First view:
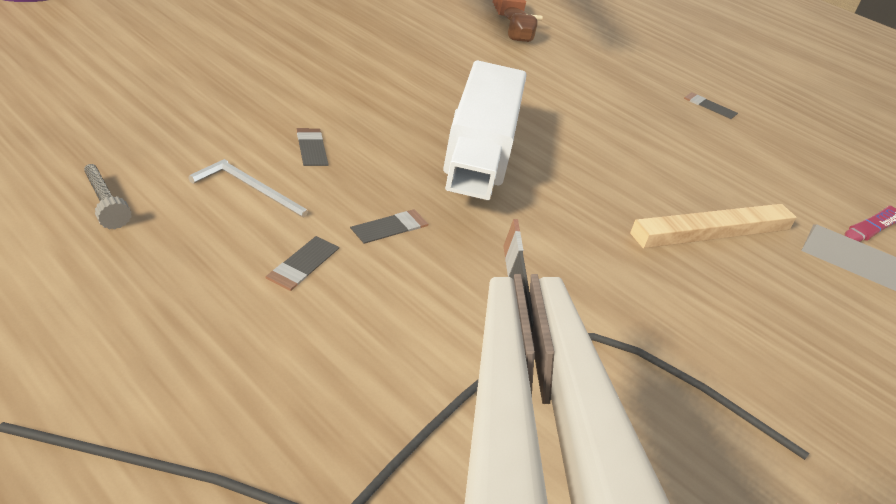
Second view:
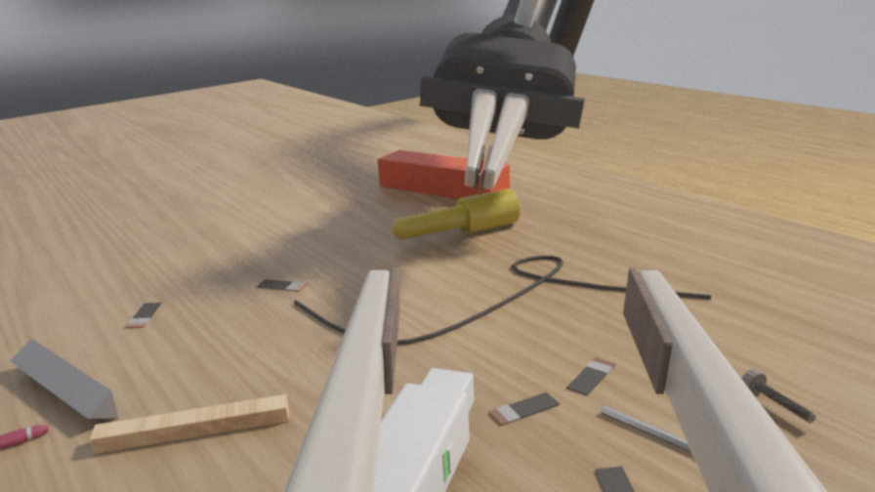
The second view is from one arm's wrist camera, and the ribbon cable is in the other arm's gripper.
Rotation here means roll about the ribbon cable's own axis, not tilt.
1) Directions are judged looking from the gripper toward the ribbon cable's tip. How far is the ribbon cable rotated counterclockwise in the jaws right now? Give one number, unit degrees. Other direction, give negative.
-10

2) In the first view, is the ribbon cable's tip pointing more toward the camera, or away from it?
Away

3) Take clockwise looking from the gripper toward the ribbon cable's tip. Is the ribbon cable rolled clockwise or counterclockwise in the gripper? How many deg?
Clockwise, 10°
